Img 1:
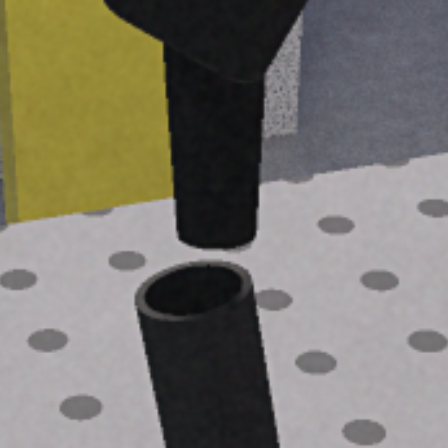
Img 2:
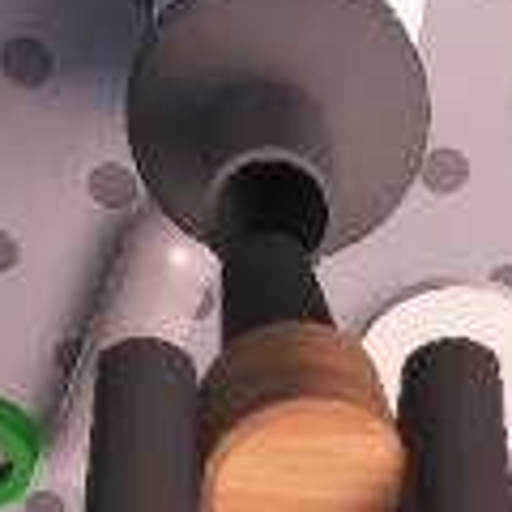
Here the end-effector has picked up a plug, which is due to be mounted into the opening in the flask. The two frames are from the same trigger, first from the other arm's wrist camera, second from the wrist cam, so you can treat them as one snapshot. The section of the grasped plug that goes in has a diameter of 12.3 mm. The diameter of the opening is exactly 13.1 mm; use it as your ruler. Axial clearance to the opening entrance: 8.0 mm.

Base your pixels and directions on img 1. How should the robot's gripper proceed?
Tilt the plug's rear end 9 degrees left and 3 degrees to the near side, pivoting on its leading end. Move the plug 4.3 mm left and 1.6 mm to the far side. Then push it straight in.
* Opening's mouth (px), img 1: (193, 289)
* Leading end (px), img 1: (216, 234)
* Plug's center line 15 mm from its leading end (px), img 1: (215, 119)
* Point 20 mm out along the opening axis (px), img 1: (166, 148)
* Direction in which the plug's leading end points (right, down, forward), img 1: [0.03, 0.84, 0.54]
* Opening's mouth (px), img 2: (270, 216)
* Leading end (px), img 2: (266, 275)
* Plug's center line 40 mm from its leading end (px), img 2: (303, 473)
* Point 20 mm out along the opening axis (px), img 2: (266, 267)
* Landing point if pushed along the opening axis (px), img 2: (267, 255)
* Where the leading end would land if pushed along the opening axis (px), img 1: (226, 289)
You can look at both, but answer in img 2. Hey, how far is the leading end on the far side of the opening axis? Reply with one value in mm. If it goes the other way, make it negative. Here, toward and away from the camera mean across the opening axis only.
4.5
